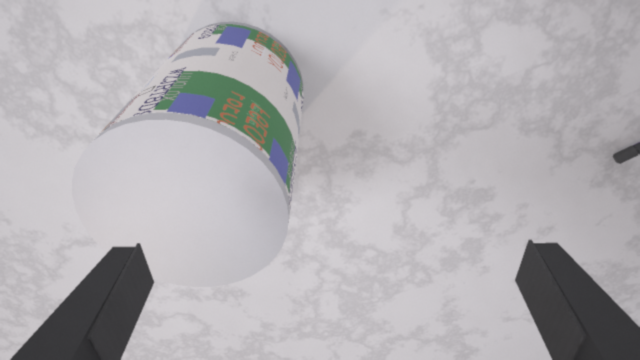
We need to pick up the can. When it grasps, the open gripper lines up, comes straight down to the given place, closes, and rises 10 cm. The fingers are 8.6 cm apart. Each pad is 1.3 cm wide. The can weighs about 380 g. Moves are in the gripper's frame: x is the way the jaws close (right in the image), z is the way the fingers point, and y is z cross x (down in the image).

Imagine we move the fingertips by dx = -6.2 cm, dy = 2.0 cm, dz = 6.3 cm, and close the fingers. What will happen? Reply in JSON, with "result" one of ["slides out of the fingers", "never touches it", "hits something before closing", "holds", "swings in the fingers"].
{"result": "hits something before closing"}

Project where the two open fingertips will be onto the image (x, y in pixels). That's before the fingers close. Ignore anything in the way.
(59, 182) and (280, 179)

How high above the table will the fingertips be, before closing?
9.1 cm

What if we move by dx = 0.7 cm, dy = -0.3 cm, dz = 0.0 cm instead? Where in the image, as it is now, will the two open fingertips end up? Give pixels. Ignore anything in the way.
(175, 253) and (556, 250)

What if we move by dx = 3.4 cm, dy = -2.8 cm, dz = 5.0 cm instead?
(300, 69) and (602, 62)

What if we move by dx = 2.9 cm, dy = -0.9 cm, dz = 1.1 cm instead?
(271, 204) and (637, 199)

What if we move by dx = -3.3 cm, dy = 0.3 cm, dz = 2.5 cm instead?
(64, 207) and (365, 204)

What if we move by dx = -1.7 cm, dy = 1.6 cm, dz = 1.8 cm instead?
(124, 258) and (422, 256)

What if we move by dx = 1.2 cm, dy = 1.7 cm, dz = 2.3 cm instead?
(229, 246) and (519, 243)

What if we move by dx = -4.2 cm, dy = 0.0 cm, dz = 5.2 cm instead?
(77, 151) and (333, 147)

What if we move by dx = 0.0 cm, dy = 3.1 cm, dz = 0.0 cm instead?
(176, 343) and (493, 342)
